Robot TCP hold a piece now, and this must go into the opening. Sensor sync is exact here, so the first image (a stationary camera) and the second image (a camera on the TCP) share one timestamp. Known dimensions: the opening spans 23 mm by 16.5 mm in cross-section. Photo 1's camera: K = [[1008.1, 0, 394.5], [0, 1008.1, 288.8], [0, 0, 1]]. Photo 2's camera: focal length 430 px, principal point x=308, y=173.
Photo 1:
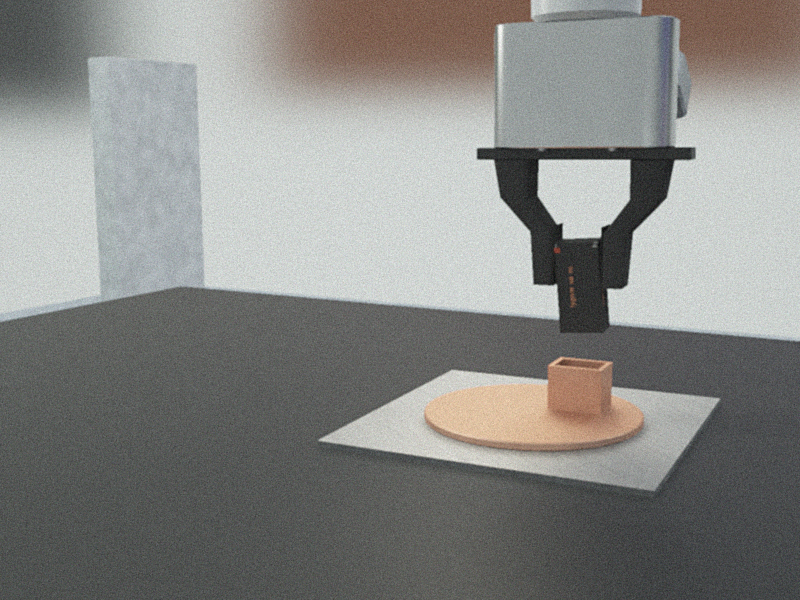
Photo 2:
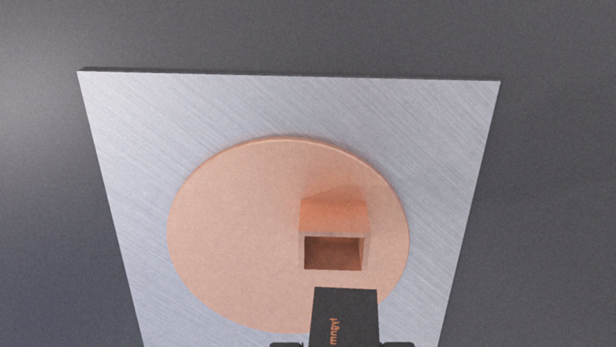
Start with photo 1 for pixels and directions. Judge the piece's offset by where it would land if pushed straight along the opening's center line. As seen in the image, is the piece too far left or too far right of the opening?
Too far right
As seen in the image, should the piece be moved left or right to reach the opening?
Left
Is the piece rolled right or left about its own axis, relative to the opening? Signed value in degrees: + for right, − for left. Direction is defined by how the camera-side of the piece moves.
+3
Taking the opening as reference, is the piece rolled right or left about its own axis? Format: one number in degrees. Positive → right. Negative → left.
+3
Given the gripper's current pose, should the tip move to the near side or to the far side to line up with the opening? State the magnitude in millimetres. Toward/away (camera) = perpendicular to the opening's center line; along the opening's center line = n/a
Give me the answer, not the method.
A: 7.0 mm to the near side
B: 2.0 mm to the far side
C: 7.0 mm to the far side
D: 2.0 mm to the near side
C
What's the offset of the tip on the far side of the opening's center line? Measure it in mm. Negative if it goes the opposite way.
-7.0
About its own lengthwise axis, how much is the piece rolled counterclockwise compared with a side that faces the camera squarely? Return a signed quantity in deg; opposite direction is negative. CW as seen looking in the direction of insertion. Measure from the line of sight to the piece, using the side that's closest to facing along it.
-14
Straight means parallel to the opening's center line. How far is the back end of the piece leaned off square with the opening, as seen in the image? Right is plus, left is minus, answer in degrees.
-5°
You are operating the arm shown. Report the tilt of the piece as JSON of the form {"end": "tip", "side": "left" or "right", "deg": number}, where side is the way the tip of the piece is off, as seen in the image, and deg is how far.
{"end": "tip", "side": "right", "deg": 5}
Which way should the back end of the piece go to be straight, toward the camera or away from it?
Away from the camera, by 2°.
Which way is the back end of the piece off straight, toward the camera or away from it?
Toward the camera, by 2°.
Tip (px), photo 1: x=585, y=329
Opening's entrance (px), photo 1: x=580, y=363
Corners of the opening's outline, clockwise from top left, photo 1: x=553, y=365, x=563, y=358, x=606, y=362, x=598, y=369
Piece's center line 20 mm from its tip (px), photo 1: x=582, y=290
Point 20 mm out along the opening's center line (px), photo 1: x=581, y=325
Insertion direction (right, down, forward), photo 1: [0.01, 0.99, 0.15]
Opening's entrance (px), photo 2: x=333, y=253
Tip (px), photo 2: x=345, y=302
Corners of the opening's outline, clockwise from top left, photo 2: x=304, y=236, x=364, y=237, x=361, y=271, x=303, y=269
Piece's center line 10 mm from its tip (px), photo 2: x=344, y=326
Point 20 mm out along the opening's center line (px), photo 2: x=335, y=291
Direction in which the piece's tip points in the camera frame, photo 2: [0.09, -0.53, 0.84]
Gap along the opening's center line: 19.3 mm
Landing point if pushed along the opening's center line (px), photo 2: x=342, y=266
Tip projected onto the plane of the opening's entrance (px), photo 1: x=584, y=367
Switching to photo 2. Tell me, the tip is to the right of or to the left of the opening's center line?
Right
